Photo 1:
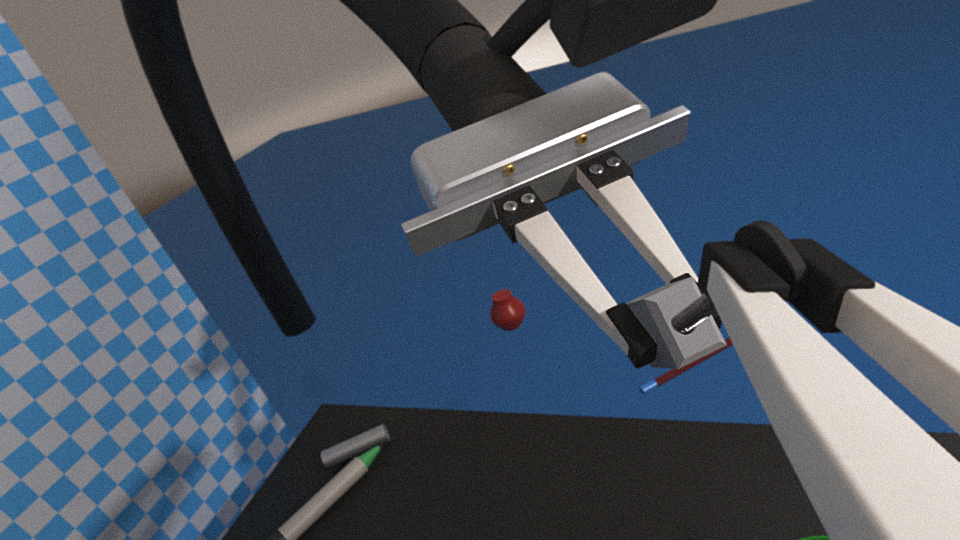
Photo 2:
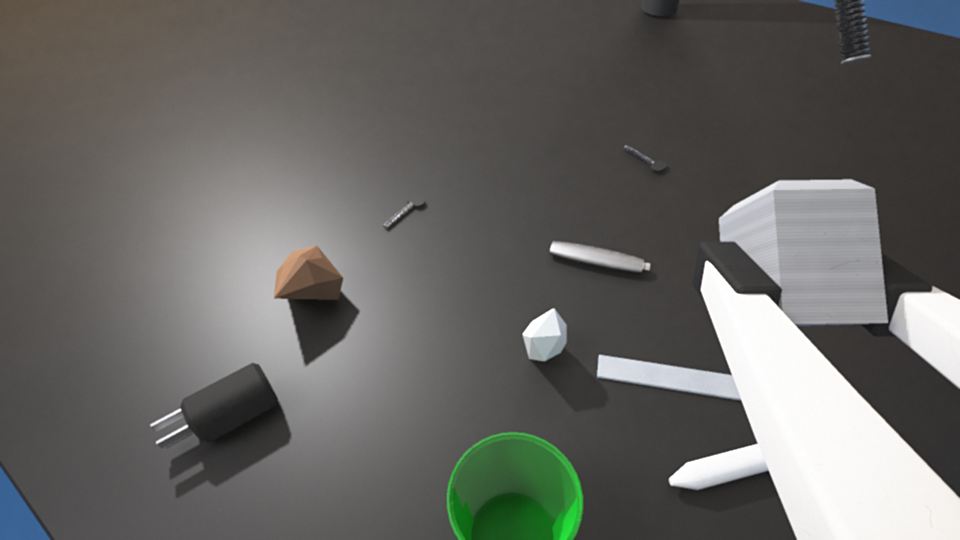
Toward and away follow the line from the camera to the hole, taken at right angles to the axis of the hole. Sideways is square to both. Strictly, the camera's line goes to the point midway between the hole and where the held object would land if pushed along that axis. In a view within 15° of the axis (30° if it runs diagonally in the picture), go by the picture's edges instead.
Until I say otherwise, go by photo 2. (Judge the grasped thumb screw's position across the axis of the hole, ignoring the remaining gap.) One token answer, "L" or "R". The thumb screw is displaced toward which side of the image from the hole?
R
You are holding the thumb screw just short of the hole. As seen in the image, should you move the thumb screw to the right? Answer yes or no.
No
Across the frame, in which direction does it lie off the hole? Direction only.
right
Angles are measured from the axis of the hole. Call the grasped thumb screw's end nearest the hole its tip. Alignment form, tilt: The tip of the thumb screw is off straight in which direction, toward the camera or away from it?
The tip is off straight by 15° away from the camera.
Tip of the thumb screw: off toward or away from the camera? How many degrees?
Away, 15°
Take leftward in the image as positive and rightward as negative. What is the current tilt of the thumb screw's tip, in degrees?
-2°
